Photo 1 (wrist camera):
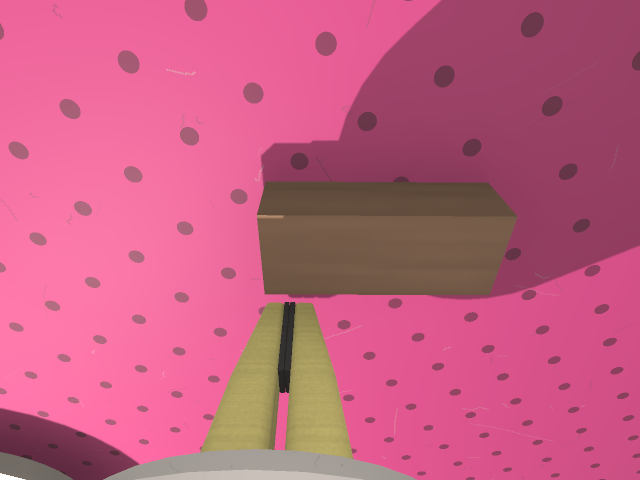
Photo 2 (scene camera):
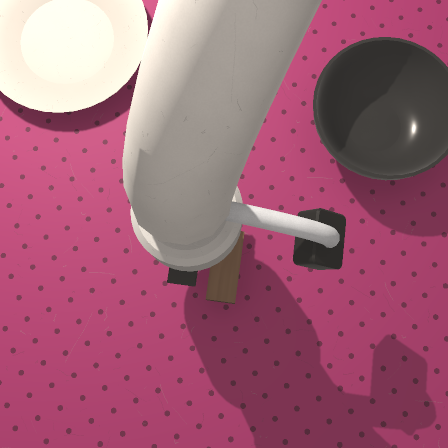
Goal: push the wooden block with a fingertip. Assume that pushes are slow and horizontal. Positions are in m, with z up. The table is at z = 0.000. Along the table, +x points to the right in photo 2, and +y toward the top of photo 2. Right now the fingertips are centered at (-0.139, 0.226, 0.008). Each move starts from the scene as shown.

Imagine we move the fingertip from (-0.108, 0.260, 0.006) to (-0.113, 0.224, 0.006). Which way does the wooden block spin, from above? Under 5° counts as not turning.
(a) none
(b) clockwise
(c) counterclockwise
a

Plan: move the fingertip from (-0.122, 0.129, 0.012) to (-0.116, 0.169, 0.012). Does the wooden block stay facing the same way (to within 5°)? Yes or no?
Yes

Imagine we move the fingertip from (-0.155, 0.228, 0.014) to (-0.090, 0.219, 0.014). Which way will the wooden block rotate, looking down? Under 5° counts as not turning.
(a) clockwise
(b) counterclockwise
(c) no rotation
a

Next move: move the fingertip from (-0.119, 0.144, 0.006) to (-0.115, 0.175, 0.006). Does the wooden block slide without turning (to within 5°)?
Yes.

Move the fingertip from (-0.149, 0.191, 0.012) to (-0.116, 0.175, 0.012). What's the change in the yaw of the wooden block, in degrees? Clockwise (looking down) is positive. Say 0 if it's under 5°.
-28

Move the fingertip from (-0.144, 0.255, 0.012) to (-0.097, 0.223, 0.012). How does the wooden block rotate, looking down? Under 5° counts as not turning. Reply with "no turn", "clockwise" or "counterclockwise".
clockwise

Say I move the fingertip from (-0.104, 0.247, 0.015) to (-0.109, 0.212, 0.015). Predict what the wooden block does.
It slides along with almost no turn.

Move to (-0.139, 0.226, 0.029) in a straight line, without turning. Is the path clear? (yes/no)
yes

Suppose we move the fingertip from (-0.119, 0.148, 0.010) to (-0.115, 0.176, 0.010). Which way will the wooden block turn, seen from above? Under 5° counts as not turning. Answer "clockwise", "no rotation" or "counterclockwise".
no rotation

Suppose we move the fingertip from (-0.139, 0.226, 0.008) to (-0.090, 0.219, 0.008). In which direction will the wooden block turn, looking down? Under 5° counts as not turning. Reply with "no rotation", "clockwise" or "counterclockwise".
clockwise

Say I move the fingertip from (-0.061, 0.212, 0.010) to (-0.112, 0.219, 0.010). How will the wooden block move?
It slides, and turns counterclockwise by about 30° (seen from above).
